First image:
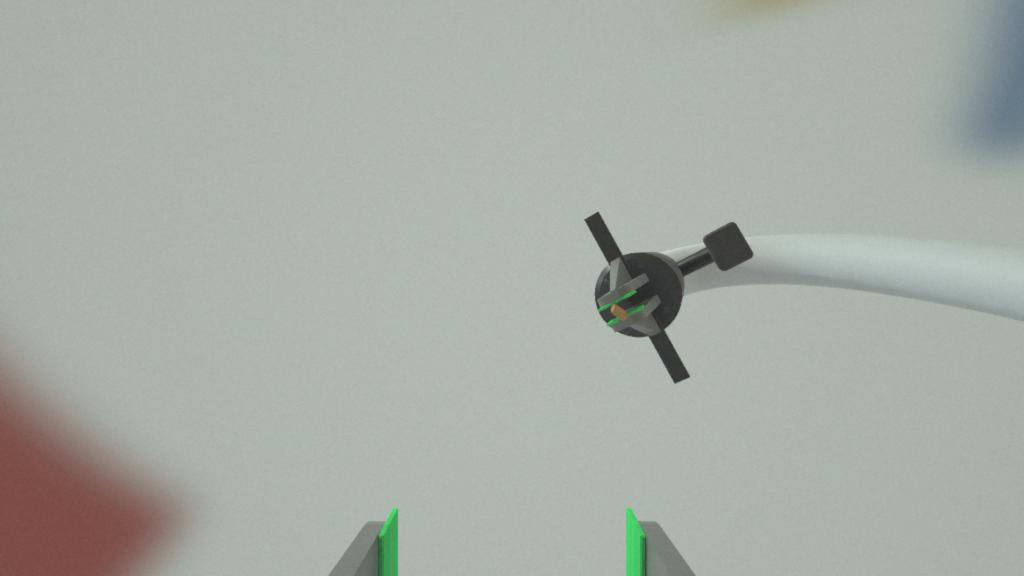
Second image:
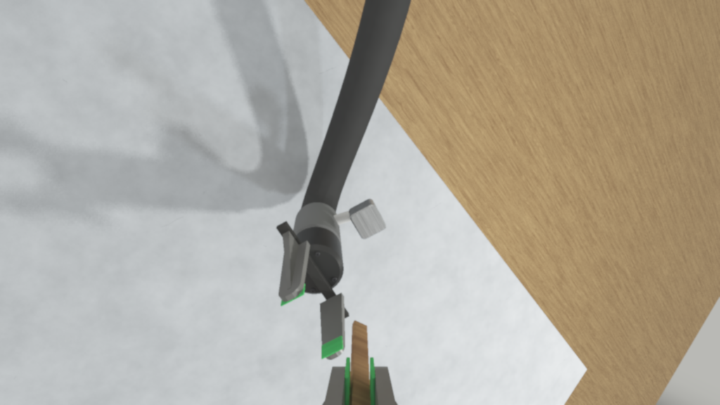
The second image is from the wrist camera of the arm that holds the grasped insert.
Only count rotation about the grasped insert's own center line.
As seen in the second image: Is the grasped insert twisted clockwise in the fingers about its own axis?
yes
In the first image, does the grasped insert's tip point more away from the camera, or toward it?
toward
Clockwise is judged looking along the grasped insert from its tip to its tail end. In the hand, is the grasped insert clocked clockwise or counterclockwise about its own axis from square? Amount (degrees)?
26° counterclockwise
